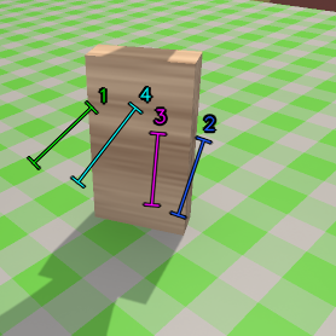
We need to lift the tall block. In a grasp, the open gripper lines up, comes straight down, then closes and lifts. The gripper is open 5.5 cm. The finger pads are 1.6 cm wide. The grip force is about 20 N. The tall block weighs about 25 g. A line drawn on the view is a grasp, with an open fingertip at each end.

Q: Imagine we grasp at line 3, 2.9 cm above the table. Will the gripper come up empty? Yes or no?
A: No
